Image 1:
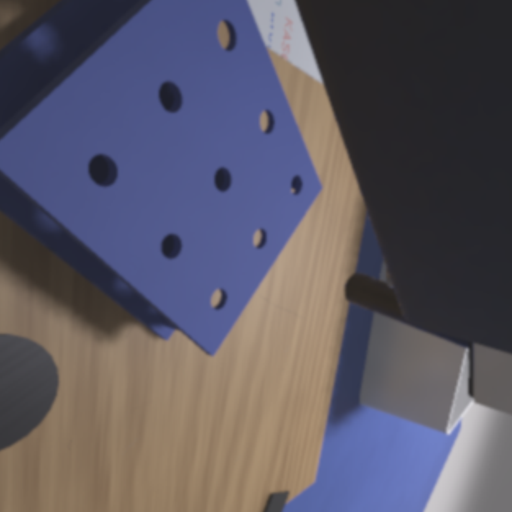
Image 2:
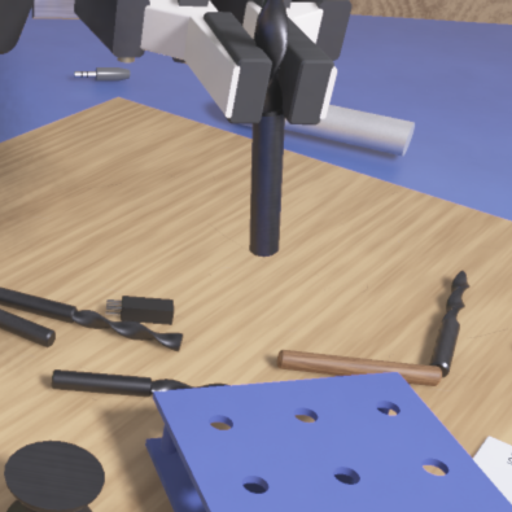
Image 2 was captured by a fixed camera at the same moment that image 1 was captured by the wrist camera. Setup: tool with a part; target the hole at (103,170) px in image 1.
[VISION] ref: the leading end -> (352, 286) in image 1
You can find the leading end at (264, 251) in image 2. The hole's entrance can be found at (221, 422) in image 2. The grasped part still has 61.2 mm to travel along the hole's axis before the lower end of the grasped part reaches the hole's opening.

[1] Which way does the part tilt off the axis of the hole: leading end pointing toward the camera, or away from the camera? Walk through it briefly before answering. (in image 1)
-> If it were straight, the part would be seen about 64° from end-on
It's seen about 56° from end-on
Its rear end leans 64 - 56 = 8° toward the camera, so its leading end points away from the camera
Answer: away
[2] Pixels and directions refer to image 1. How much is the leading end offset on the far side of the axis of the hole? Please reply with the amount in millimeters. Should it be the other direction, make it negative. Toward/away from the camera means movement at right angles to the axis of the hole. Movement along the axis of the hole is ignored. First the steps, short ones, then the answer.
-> Image 1: leading end at (352, 286), hole at (103, 170)
Image 2: leading end at (264, 251), hole at (221, 422)
Let g be the gap along the axis, d the offset away from image 1's camera, and s the offset downward in image 1
s ≈ 9.6 mm
In image 1 it looks 44.0 mm out along the axis: 0.64 g + 0.77 d - 0.04 s = 44.0
In image 2 it looks 41.1 mm out along the axis: 0.79 g - 0.31 d - 0.53 s = 41.1
Solving: g = 61.1 mm, d = 6.8 mm
Answer: 6.8
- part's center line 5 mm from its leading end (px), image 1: (371, 293)
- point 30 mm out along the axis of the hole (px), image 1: (216, 201)
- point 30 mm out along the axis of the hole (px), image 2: (240, 335)
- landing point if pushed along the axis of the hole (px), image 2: (219, 449)
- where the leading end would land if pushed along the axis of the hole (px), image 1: (123, 219)
